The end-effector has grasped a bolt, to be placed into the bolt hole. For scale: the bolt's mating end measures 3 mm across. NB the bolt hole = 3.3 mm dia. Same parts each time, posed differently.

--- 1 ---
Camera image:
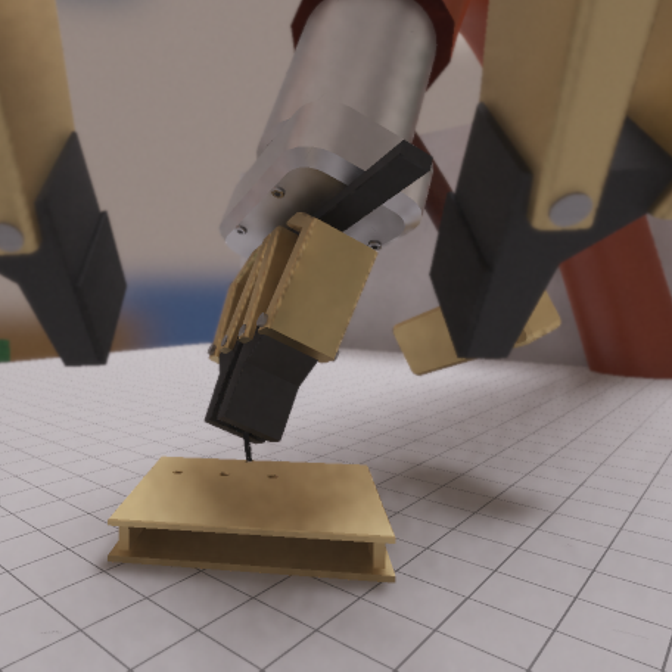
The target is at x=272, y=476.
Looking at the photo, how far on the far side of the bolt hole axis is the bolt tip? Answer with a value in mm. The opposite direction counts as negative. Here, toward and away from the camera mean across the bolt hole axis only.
-4

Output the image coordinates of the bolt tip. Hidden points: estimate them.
x=249, y=461

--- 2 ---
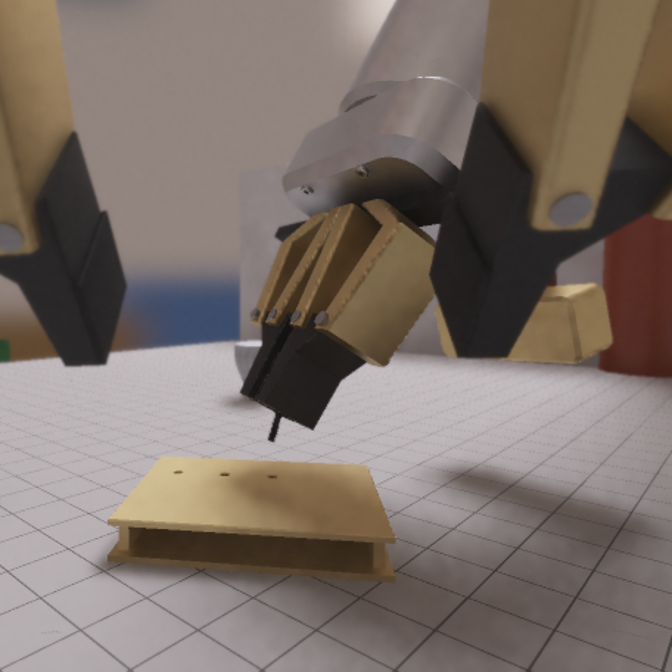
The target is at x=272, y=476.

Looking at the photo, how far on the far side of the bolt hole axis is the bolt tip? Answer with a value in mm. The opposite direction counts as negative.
1

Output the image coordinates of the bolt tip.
x=270, y=441

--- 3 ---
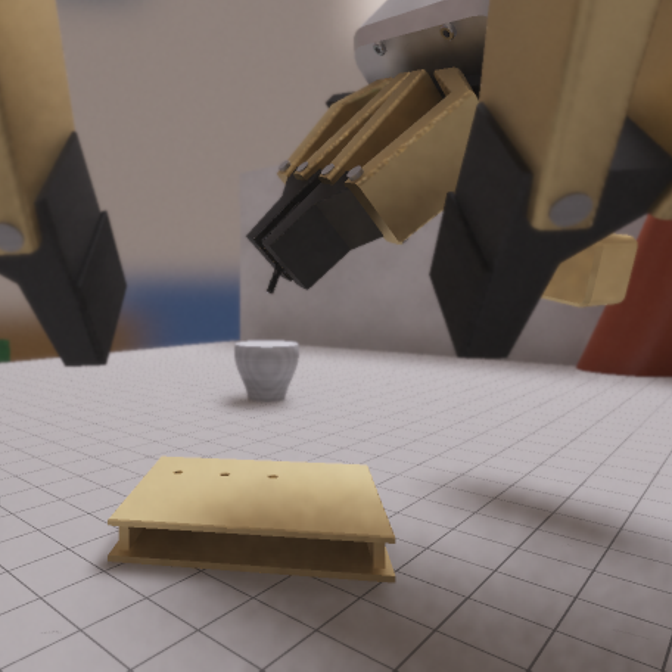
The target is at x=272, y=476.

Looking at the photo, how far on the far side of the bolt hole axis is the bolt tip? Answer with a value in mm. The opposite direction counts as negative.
2

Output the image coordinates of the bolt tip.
x=269, y=292

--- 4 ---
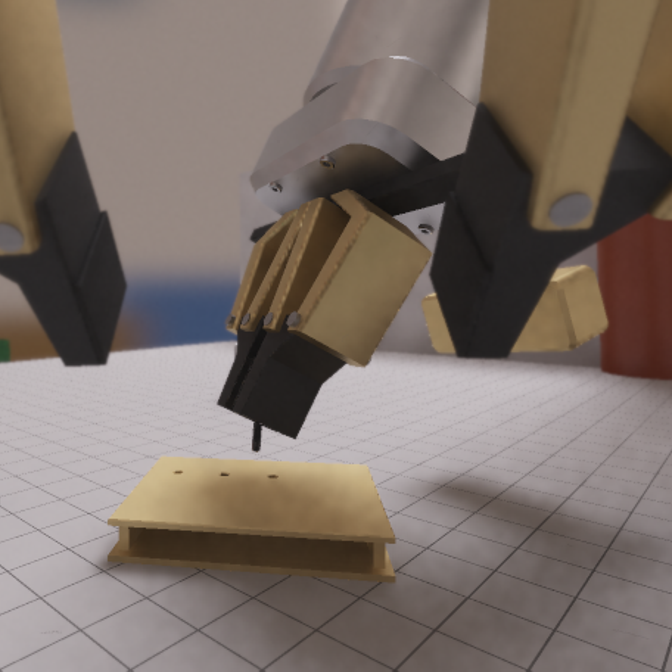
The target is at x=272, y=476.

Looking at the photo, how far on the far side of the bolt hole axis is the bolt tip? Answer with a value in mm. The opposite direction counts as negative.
-7

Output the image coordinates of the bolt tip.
x=255, y=450
